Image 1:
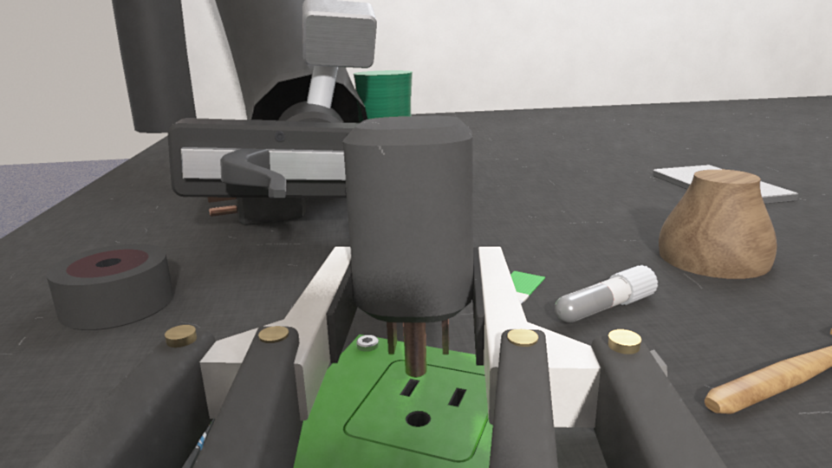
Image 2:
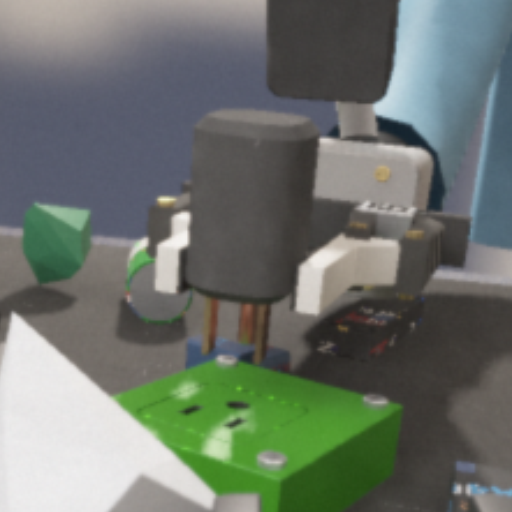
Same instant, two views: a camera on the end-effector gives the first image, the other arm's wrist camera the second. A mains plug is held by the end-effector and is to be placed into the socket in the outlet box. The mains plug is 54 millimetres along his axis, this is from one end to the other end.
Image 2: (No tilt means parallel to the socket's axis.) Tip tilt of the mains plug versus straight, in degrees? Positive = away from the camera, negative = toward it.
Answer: +3°

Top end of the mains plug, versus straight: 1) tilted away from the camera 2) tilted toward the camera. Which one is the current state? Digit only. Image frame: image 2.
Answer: 2

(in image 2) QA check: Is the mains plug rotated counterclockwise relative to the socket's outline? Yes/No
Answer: Yes

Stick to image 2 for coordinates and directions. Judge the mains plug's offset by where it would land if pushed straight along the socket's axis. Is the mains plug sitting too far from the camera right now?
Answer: Yes

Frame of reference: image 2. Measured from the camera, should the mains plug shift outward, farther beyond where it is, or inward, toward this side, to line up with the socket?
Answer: Inward
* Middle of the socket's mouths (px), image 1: (426,404)
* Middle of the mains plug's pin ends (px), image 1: (417,359)
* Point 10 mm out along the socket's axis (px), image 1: (425,369)
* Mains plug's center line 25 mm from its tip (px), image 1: (414,257)
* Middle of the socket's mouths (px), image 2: (224,411)
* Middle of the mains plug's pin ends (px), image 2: (240,349)
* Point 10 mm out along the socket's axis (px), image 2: (228,372)
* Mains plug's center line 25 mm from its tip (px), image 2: (248,247)
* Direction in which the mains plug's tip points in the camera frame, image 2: [-0.08, 0.91, 0.41]
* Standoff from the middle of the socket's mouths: 14.9 mm
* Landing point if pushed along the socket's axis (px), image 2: (235,407)
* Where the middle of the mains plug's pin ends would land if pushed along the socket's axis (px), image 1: (419,413)

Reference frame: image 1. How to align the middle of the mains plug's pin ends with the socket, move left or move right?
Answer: Right
